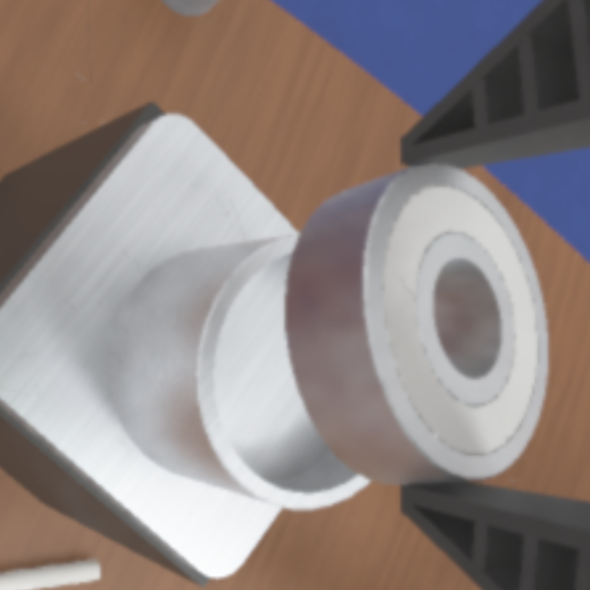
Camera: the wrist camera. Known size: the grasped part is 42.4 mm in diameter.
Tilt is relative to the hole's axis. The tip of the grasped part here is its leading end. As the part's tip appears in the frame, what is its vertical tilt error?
Tip tilted down

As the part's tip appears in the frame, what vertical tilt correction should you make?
Tip tilted up

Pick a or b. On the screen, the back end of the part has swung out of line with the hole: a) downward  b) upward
b

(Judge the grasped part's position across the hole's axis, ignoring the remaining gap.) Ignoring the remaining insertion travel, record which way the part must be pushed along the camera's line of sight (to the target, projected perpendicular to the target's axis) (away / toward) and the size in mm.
Away, 10.8 mm

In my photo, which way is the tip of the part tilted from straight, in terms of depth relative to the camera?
Toward the camera

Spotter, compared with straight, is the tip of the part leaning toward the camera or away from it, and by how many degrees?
Toward the camera, 10°

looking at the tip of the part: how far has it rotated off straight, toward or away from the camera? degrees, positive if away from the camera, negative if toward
-10°

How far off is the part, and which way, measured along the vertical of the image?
6.4 mm toward the top
